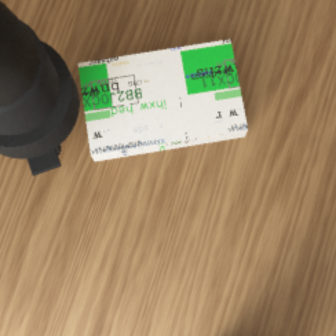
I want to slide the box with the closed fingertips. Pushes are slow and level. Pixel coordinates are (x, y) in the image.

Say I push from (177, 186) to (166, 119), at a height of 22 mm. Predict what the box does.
It slides along with almost no turn.
